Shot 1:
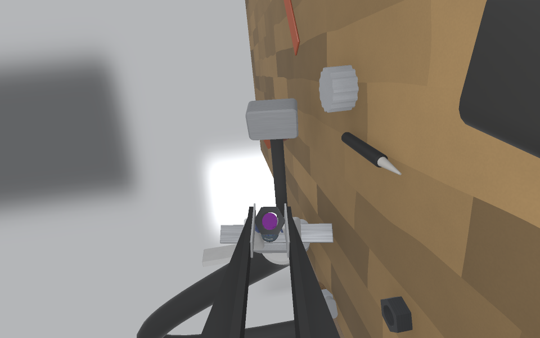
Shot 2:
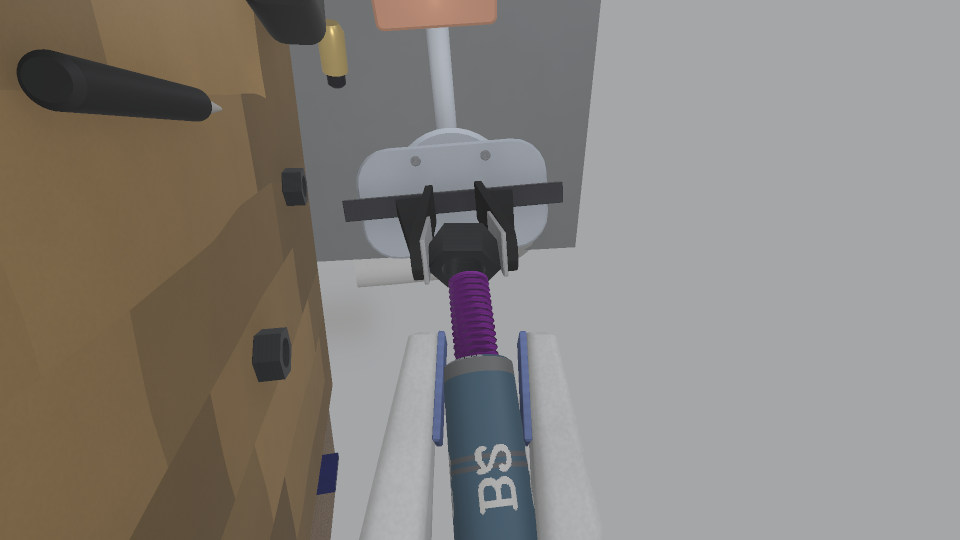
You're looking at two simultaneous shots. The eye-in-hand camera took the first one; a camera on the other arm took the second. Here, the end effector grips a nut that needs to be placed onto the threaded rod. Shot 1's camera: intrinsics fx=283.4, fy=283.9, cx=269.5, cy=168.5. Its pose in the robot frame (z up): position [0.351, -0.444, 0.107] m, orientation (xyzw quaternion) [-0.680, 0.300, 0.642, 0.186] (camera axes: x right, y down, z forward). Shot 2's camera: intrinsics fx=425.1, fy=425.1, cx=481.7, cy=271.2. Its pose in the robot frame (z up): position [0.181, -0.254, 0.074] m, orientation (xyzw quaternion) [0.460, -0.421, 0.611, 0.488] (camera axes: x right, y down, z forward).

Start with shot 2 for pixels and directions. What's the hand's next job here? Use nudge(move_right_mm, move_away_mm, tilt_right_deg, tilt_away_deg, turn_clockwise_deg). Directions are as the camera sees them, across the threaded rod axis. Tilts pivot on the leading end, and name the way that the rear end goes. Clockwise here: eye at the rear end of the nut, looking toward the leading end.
nudge(0.8, -1.1, -6, -6, 0)

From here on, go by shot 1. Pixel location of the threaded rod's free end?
(269, 220)

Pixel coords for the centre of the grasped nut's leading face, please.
(270, 221)

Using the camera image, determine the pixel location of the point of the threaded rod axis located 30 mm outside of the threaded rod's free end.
(269, 211)

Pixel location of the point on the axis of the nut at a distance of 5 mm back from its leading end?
(269, 220)

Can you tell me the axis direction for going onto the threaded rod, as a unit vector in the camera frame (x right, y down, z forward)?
[0.00, 0.33, 0.94]

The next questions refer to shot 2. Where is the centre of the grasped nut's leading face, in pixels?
(463, 270)

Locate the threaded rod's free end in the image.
(468, 280)

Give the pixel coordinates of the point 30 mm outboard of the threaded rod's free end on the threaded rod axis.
(457, 186)

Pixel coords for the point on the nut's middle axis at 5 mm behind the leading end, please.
(464, 254)

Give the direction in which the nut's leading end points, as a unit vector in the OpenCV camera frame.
[0.00, 0.81, -0.58]

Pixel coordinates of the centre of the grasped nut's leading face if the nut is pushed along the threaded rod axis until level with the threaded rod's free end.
(465, 282)

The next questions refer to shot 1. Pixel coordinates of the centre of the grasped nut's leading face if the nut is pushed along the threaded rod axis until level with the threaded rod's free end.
(270, 222)

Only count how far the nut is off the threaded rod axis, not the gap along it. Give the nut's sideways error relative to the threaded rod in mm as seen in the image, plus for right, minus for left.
+0.8 mm

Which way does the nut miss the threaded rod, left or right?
right
